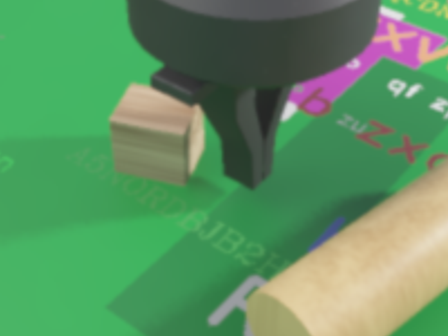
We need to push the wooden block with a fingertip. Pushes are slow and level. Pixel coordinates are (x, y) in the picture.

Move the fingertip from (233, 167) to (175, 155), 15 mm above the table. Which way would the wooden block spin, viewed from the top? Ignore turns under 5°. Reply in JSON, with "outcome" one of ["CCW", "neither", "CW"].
{"outcome": "CW"}

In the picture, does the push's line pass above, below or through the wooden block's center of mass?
Below it

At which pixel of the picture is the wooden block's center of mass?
(158, 134)

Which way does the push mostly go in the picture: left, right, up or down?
left
